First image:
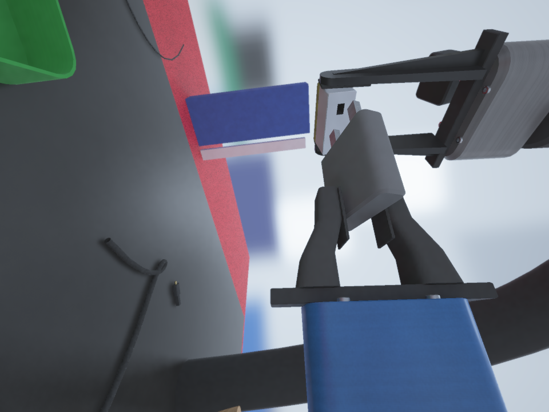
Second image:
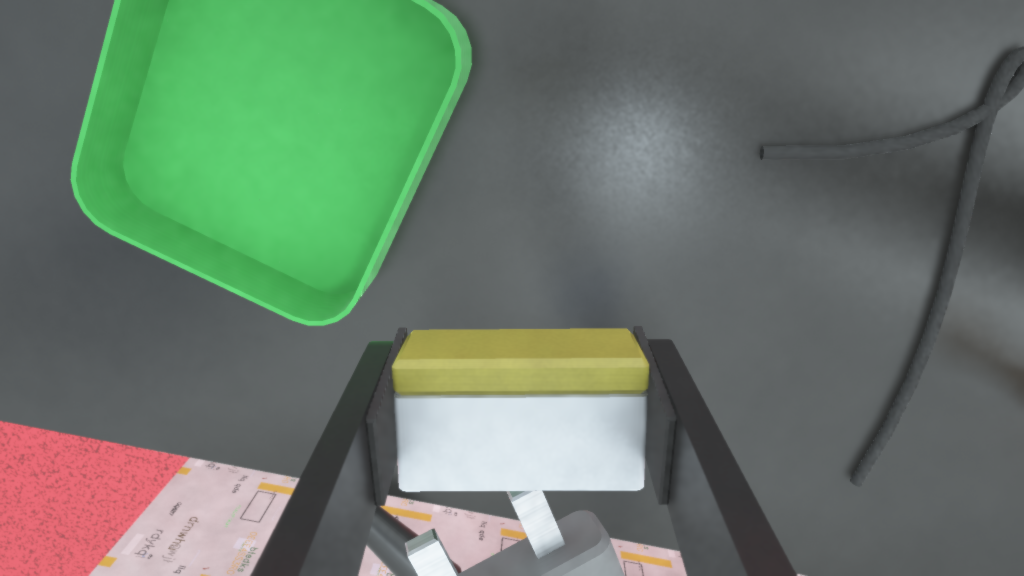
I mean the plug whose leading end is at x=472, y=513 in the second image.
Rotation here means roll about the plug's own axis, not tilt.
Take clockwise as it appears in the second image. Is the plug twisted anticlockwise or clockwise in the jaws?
anticlockwise
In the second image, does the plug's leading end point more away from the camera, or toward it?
toward
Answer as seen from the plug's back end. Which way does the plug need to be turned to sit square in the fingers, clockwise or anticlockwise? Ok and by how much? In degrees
15.6 degrees anticlockwise
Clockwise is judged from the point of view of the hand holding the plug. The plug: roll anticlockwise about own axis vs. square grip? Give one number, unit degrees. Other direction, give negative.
-15.6
